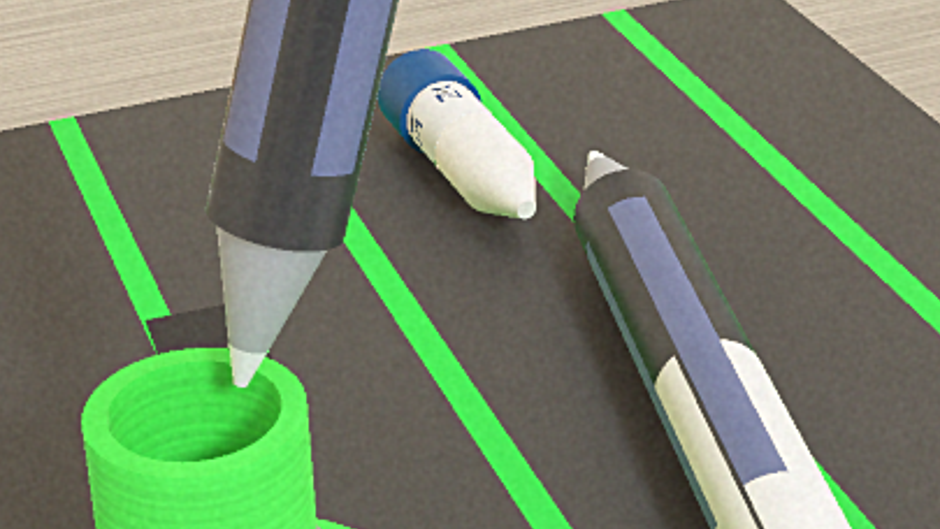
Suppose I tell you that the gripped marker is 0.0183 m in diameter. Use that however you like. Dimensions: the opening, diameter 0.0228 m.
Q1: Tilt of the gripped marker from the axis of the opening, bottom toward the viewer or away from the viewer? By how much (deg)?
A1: 8° toward
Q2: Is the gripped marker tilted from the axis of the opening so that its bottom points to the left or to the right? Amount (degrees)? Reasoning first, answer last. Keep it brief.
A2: Bottom at (240, 384)
30 mm back along its center line: (286, 173)
If it were straight, that would be at (221, 184)
The difference has a component of 66.6 px to the right
At about 7.91 px/mm, that's 66.6 / 7.91 = 8.4 mm
Its upper end leans asin(8.4 / 30) = 16° that way, so its bottom points to the left
So: 16° left
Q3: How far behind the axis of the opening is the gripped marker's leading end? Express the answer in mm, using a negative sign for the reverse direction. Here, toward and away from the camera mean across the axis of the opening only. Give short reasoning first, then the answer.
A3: Bottom at (240, 384), opening at (194, 409)
Gap along the axis ≈ 0.4 mm
Pushed straight in, it lands at (240, 386)
Its miss has a component of 18.0 px away from the viewer
Scale that way ≈ 4.31 px/mm
Offset = 18.0 / 4.31 = 4.2 mm
So: 4.2
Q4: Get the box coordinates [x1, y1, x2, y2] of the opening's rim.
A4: [106, 361, 281, 461]
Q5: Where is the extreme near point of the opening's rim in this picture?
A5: (198, 461)
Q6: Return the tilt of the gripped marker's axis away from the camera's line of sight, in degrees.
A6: 65
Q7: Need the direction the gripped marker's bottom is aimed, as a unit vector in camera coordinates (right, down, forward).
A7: [-0.21, 0.93, 0.30]
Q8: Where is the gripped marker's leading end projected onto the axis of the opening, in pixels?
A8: (194, 407)
